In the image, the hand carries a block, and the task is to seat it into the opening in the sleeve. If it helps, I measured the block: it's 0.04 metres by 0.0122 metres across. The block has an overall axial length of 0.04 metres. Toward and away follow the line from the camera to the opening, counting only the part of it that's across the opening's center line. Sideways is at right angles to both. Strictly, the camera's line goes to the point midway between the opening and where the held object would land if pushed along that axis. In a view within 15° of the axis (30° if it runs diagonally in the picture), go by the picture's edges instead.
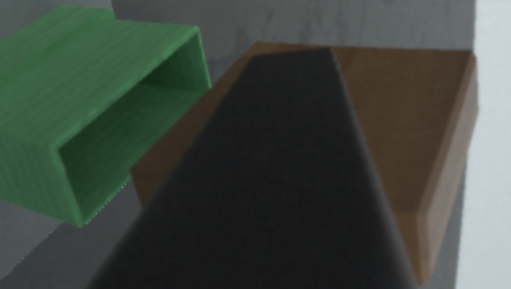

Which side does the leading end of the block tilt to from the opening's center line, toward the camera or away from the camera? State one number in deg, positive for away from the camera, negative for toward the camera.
0
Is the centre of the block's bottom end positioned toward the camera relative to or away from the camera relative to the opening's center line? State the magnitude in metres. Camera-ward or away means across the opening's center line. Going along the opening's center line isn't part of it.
0.001 m toward
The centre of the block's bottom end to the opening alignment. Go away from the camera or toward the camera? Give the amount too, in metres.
0.001 m away
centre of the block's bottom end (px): (203, 128)
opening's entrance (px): (145, 118)
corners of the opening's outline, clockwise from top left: (57, 149), (197, 32), (210, 93), (83, 220)
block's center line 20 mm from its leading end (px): (320, 143)
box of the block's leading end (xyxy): [129, 48, 258, 226]
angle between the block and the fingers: 70 degrees
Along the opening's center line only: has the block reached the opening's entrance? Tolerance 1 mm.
no
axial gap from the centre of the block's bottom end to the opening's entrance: 0.012 m
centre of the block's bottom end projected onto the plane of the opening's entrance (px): (143, 118)
